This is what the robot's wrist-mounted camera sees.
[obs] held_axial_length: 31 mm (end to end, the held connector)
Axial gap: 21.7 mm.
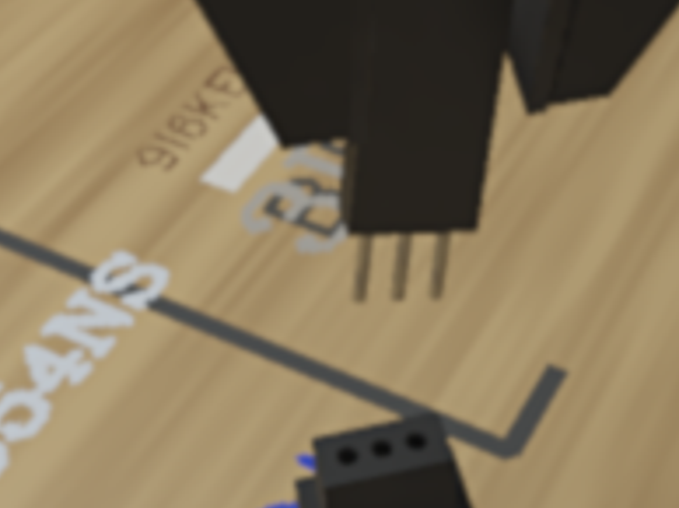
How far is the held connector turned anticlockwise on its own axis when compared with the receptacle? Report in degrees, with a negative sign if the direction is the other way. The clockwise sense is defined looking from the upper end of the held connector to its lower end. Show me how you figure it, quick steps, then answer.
Across its lower end, its midline runs from [351, 299] to [441, 295]
Matched to the receptacle, that would run from [352, 300] to [441, 294]
So it's rolled about 2° clockwise
Final answer: -2

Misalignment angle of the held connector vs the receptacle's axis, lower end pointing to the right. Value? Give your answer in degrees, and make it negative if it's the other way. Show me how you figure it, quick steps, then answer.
Lower end at [397, 297]
20 mm back along its center line: [423, 97]
If it were straight, that would be at [391, 127]
The difference has a component of 34.1 px to the right
At about 12.29 px/mm, that's 34.1 / 12.29 = 2.8 mm
Its upper end leans asin(2.8 / 20) = 8° that way, so its lower end points to the left
Final answer: -8

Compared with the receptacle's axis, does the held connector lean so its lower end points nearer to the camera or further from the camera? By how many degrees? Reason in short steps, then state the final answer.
Lower end at [397, 297]
20 mm back along its center line: [423, 97]
If it were straight, that would be at [391, 127]
The difference has a component of 34.1 px further from the camera
At about 7.94 px/mm, that's 34.1 / 7.94 = 4.3 mm
Its upper end leans asin(4.3 / 20) = 12° that way, so its lower end points nearer to the camera
Final answer: 12 deg nearer

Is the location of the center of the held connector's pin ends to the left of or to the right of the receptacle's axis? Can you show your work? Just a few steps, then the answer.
Lower end at [397, 297], receptacle at [382, 448]
Gap along the axis ≈ 21.7 mm
Pushed straight in, it lands at [402, 448]
Its miss has a component of 20.3 px to the right
Scale that way ≈ 10.15 px/mm
Offset = 20.3 / 10.15 = 2.0 mm
Final answer: Right

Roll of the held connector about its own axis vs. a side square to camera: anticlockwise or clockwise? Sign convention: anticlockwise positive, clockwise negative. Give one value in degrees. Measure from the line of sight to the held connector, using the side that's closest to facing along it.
17

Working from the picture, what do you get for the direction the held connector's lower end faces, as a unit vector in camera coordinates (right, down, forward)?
[-0.10, 0.88, 0.46]
